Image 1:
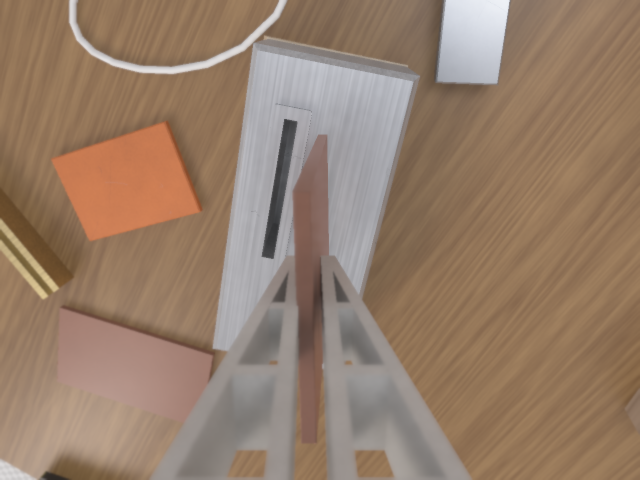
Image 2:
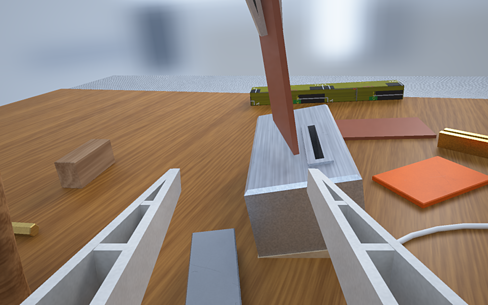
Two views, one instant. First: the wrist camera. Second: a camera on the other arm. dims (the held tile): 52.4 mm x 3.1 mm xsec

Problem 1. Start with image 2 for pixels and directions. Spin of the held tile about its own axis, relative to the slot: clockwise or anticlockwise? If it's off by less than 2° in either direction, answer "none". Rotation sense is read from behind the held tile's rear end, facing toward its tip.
Anticlockwise
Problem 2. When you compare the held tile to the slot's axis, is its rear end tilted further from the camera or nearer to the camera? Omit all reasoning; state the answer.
Nearer
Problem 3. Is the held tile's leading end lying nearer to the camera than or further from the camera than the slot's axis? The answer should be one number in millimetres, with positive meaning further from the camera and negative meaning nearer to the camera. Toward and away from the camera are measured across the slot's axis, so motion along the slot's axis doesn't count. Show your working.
Image 2: tip at (284, 135), slot at (314, 140)
Image 1: tip at (324, 208), slot at (278, 192)
Let g be the gap along the axis, d the offset away from image 2's camera, and s the offset to the right in image 2
s ≈ -17.3 mm
In image 2 it looks 5.4 mm out along the axis: 0.93 g + 0.38 d + 0.02 s = 5.4
In image 1 it looks -0.2 mm out along the axis: 0.33 g + 0.93 d + 0.16 s = -0.2
Solving: g = 5.9 mm, d = 0.7 mm
Answer: 0.7
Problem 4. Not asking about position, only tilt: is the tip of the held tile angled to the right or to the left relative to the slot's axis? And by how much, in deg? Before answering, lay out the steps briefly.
Tip at (284, 135)
50 mm back along its center line: (272, 53)
If it were straight, that would be at (270, 52)
The difference has a component of 2.5 px to the right
At about 1.84 px/mm, that's 2.5 / 1.84 = 1.4 mm
Its rear end leans asin(1.4 / 50) = 2° that way, so its tip points to the left
Answer: 2° left
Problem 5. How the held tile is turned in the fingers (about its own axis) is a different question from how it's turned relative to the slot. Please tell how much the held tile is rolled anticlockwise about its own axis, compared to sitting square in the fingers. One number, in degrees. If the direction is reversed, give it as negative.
1
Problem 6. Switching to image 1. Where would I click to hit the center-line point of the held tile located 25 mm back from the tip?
(320, 228)
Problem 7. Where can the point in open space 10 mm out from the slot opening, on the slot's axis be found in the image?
(275, 201)
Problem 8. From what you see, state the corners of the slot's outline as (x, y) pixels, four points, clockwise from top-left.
(284, 118), (297, 121), (273, 259), (261, 256)
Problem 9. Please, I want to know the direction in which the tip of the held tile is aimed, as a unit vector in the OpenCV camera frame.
[0.06, -0.29, 0.95]
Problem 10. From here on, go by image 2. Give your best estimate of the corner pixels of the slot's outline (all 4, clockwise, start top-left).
(307, 126), (314, 124), (324, 158), (315, 159)
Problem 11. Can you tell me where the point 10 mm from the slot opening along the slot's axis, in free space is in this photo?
(312, 124)
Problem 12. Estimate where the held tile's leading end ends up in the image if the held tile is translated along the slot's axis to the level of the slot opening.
(286, 144)
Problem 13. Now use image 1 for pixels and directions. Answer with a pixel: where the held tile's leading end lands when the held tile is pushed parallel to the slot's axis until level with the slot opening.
(324, 203)
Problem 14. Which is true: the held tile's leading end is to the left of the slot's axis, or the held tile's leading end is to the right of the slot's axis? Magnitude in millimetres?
17.3 mm right
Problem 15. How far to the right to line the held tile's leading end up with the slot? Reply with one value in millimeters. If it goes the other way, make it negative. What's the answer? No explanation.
-17.3
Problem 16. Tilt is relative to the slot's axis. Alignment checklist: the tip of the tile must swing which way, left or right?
left
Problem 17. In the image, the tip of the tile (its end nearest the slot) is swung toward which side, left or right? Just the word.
right
